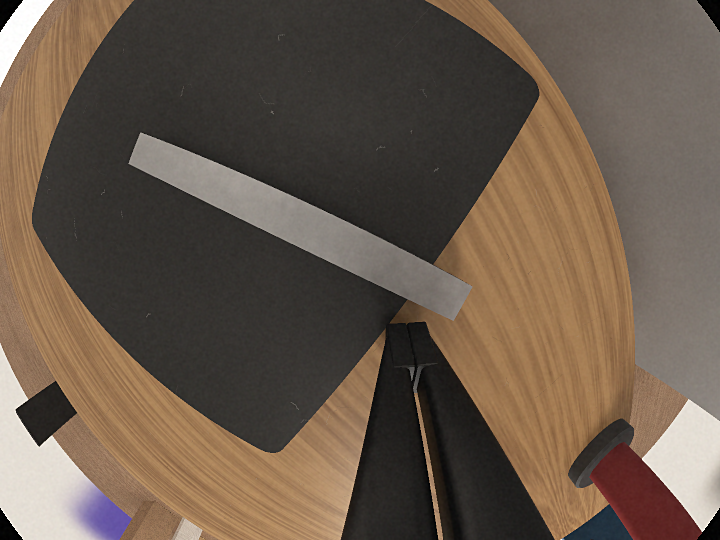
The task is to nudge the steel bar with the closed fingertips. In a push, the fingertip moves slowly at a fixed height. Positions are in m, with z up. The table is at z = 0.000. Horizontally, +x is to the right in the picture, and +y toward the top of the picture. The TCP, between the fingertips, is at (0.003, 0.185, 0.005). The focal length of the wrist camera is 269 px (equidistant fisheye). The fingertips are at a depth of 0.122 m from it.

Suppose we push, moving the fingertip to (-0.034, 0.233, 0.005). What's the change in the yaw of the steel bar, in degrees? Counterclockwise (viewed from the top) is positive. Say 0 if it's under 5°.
13

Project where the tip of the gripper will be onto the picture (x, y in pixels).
(322, 235)

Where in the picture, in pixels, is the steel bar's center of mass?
(277, 210)

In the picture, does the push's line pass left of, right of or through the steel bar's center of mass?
Right of it
